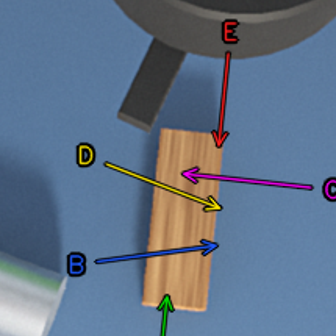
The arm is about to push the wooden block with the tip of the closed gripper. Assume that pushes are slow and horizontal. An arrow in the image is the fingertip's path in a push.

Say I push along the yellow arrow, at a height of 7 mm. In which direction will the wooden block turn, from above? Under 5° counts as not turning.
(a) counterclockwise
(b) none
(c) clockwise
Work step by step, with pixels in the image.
The push goes from [106, 164] to [219, 208].
In the image, it goes mostly right.
The center of mass is at [182, 221].
The push's line passes above the center of mass.
Pushing right, above the center of mass, turns it clockwise.
Answer: c
